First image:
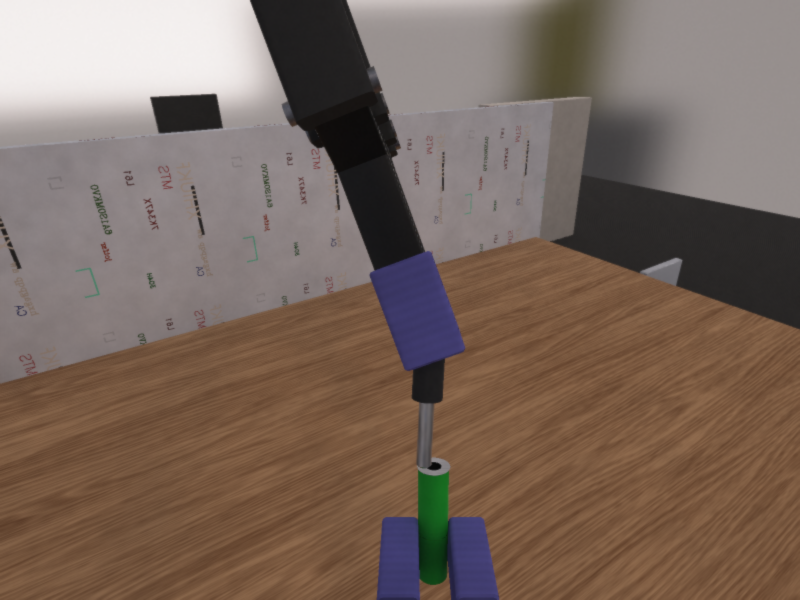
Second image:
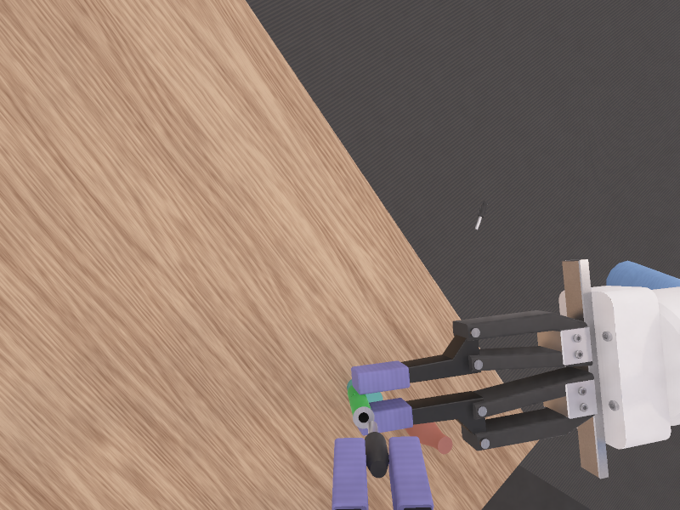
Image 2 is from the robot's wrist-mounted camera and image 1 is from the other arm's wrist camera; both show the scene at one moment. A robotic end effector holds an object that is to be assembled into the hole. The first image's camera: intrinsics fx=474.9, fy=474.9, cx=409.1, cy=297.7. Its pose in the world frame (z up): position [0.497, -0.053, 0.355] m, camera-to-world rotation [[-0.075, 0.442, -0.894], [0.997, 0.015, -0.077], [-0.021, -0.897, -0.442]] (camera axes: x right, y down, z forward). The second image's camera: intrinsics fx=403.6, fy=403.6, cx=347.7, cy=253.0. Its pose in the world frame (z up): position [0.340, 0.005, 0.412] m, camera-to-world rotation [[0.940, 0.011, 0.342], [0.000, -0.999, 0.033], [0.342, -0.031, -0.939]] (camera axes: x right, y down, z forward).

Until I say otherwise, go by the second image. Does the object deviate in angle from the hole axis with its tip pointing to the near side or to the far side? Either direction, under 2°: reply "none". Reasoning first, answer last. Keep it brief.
Tip at [372, 425]
30 mm back along its center line: [376, 457]
If it were straight, that would be at [385, 461]
The difference has a component of 6.2 px to the near side
At about 3.06 px/mm, that's 6.2 / 3.06 = 2.0 mm
Its tail end leans asin(2.0 / 30) = 4° that way, so its tip points to the far side
Answer: Far side
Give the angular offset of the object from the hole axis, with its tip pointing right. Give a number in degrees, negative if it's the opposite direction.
4
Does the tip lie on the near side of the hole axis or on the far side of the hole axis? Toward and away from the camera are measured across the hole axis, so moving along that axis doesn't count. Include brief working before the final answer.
The second image: tip at [372, 425], hole at [363, 417]
The first image: tip at [423, 466], hole at [433, 466]
Let g be the gap along the axis, d the offset away from the second image's camera, and s the offset to the right in the second image
s ≈ 2.3 mm
In the second image it looks 3.9 mm out along the axis: 0.36 g + 0.93 d - 0.02 s = 3.9
In the first image it looks 0.0 mm out along the axis: 0.86 g - 0.15 d - 0.48 s = 0.0
Solving: g = 1.9 mm, d = 3.5 mm
Answer: Far side
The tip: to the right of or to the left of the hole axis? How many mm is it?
2.3 mm right
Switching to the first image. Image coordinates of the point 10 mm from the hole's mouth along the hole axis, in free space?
[434, 431]
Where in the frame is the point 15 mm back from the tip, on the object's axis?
[426, 409]
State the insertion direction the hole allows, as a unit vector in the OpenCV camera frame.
[0.00, 0.98, 0.19]
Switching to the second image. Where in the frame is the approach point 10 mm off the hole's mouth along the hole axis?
[366, 427]
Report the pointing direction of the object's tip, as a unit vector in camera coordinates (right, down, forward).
[0.01, 0.07, 1.00]
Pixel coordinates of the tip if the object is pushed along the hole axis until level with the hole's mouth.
[371, 423]
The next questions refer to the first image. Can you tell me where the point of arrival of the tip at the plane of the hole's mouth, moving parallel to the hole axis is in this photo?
[423, 472]
